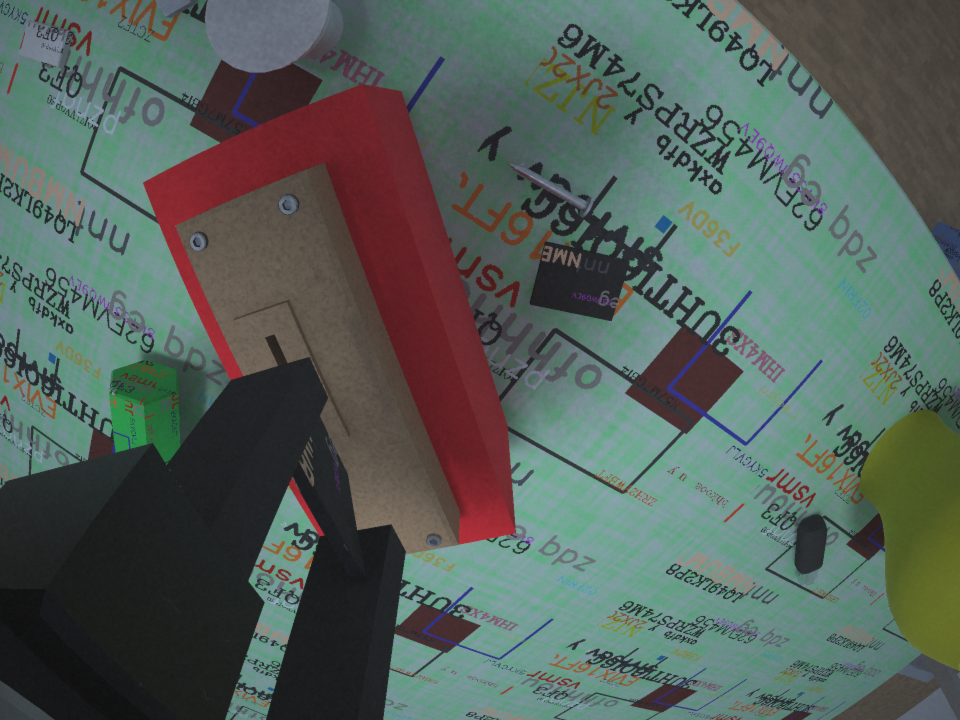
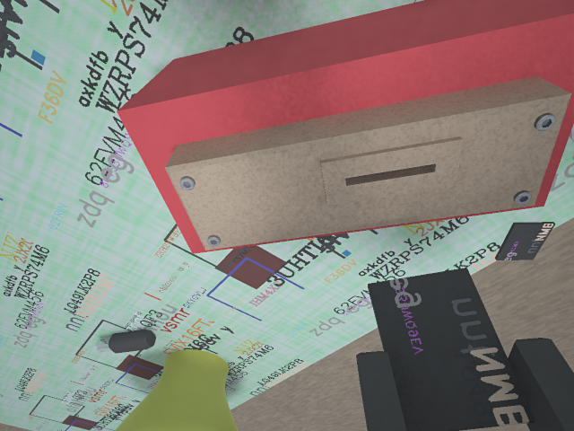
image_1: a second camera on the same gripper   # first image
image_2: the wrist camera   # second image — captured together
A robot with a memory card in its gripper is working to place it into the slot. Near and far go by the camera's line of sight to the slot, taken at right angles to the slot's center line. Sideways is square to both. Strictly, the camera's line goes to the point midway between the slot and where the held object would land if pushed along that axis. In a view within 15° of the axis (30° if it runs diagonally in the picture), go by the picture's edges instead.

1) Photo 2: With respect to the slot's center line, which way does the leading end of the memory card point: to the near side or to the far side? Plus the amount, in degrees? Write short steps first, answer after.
If it were straight, the memory card would be seen about 52° from end-on
It's seen about 71° from end-on
Its back end leans 71 - 52 = 19° to the far side, so its leading end points to the near side
=> 19° to the near side
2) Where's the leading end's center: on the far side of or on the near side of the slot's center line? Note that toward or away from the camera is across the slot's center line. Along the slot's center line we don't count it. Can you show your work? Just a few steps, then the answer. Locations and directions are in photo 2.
Photo 2: leading end at [415, 276], slot at [389, 175]
Photo 1: leading end at [317, 424], slot at [291, 381]
Let g be the gap along the axis, d the offset away from photo 2's camera, and s the offset to the right in photo 2
s ≈ -3.5 mm
In photo 2 it looks 25.9 mm out along the axis: 0.58 g + 0.81 d + 0.03 s = 25.9
In photo 1 it looks 4.1 mm out along the axis: 0.57 g - 0.77 d - 0.29 s = 4.1
Solving: g = 24.8 mm, d = 14.3 mm
=> Far side
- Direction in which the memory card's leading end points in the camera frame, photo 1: [-0.29, -0.30, 0.91]
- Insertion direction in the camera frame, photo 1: [0.00, -0.45, 0.89]
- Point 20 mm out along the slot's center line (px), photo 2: [409, 220]
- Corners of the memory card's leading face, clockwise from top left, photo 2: [367, 283], [466, 267], [464, 270], [367, 286]
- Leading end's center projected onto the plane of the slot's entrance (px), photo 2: [392, 215]
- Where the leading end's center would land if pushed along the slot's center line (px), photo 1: [345, 363]
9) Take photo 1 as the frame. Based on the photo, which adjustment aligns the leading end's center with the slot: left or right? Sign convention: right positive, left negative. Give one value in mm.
-9.1
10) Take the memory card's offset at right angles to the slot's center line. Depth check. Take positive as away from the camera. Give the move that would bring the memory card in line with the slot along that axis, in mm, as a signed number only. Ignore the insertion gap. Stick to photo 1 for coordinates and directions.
+11.6
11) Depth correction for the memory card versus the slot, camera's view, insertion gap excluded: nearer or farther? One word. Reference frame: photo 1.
farther
